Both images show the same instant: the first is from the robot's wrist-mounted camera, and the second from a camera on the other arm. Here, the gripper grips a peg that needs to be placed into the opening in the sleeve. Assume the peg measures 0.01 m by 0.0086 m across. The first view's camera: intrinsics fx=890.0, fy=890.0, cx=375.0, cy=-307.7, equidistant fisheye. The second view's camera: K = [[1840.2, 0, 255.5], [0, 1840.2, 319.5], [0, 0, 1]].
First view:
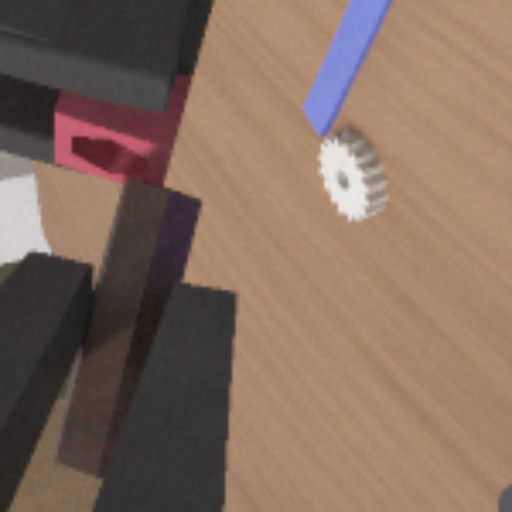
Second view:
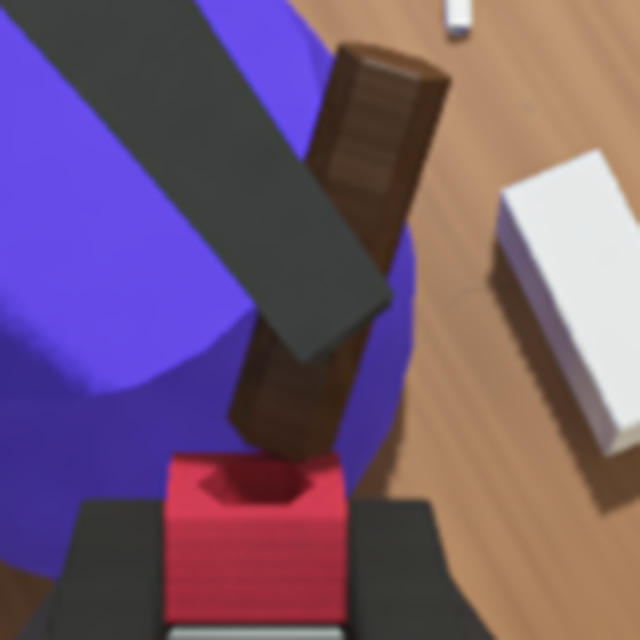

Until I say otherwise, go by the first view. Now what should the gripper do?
Swing the peg's rear end 15.8° nearer to the camera, pivoting on its tip. Twist it 8.6° anticlockwise, as seen from its rear end. Move the peg 7 mm to the left and 2 mm nearer to the camera. Then guide it straight in.
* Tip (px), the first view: (162, 190)
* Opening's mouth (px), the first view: (109, 156)
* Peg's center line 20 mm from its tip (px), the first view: (121, 349)
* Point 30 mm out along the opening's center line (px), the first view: (37, 397)
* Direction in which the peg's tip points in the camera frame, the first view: [0.17, -0.74, 0.64]
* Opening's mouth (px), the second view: (255, 484)
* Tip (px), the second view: (278, 437)
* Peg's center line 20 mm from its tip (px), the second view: (343, 228)
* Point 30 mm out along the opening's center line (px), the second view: (255, 140)
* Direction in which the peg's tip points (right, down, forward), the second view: [-0.27, 0.91, 0.32]
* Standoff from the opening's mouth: 1 mm
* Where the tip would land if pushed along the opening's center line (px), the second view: (278, 452)
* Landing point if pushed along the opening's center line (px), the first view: (165, 180)
